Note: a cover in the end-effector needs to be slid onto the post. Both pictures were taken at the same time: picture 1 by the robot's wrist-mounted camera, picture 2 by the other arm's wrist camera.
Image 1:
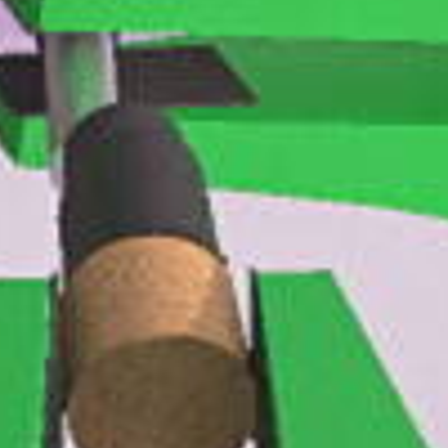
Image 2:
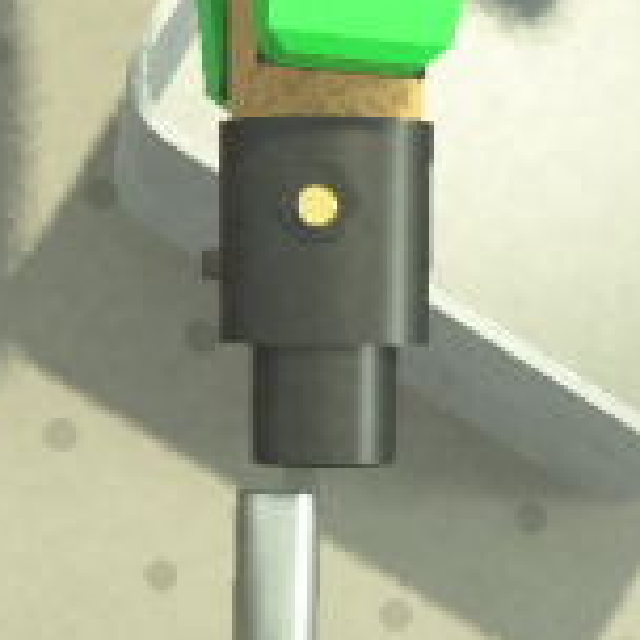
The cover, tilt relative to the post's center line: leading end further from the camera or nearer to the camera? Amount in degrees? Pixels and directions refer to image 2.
further, 1.8°
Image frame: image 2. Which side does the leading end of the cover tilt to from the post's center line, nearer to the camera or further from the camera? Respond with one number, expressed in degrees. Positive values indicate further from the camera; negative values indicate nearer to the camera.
1.8
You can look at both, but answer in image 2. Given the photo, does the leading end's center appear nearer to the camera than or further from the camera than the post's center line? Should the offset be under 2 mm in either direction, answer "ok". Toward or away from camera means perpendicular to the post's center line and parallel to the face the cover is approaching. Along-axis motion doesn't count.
nearer
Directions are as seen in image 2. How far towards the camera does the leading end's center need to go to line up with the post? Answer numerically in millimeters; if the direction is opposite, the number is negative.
-2.8
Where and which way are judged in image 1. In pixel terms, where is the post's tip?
x=86, y=170
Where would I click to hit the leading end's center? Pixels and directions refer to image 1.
x=123, y=155
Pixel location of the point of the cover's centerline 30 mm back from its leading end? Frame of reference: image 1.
x=152, y=341
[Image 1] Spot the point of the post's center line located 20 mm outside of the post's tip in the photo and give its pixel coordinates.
x=94, y=281
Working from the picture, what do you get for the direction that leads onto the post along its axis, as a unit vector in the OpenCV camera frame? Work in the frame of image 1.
[-0.06, -0.48, 0.88]
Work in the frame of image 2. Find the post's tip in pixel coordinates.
x=278, y=492
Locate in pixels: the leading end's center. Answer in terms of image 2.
x=322, y=463
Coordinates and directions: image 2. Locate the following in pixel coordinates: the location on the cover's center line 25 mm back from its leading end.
x=326, y=135
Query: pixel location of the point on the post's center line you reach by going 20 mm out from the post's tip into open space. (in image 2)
x=286, y=238
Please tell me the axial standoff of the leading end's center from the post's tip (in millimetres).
2.6 mm
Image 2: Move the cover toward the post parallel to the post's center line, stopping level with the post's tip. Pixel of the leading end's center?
x=321, y=495
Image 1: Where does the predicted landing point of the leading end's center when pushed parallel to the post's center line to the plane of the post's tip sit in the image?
x=122, y=142
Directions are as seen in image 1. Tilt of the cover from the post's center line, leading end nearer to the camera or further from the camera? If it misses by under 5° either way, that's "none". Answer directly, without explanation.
none
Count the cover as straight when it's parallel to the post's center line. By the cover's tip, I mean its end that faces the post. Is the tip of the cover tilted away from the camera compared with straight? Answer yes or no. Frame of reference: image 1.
no
